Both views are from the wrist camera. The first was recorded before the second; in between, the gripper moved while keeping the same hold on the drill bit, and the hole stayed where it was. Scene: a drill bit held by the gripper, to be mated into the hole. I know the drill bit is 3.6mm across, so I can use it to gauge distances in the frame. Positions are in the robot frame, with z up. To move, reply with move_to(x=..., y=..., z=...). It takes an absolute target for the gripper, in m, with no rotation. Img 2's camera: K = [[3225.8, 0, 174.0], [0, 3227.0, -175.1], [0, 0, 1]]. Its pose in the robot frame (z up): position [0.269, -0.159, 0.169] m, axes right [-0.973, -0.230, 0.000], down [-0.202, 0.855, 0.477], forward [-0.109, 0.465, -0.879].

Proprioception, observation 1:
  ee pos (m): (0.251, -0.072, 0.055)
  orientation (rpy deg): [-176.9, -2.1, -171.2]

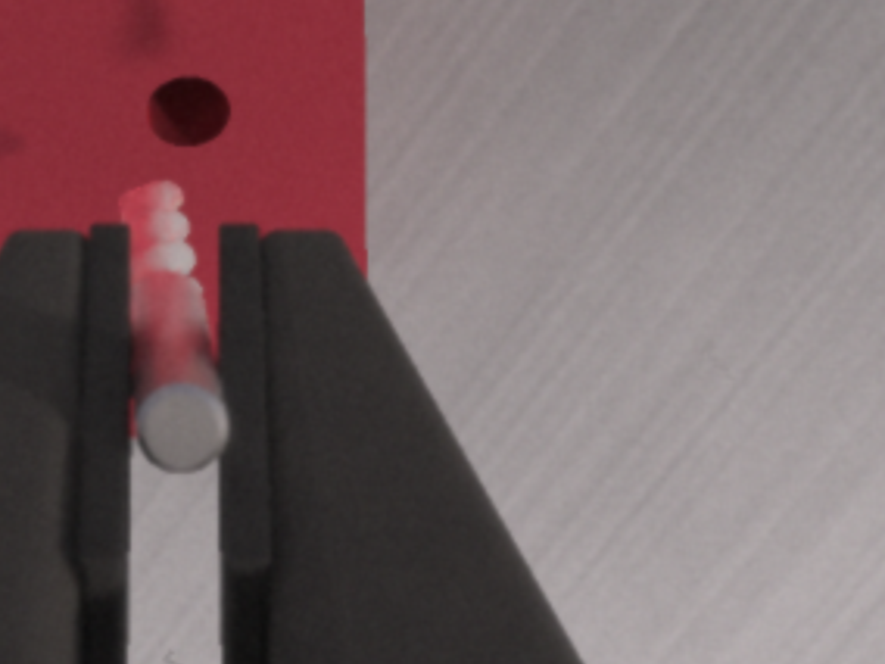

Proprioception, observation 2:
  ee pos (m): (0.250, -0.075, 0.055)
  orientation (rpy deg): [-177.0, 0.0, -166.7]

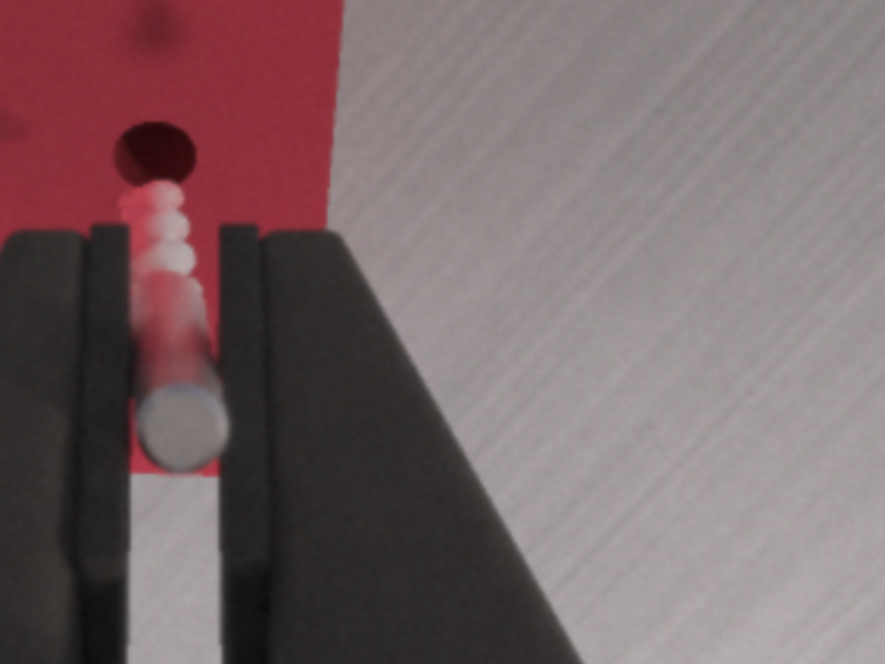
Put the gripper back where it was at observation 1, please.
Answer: move_to(x=0.251, y=-0.072, z=0.055)
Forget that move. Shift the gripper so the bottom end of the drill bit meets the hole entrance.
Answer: move_to(x=0.249, y=-0.073, z=0.047)
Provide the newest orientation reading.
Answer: [-177.0, 0.0, -166.7]
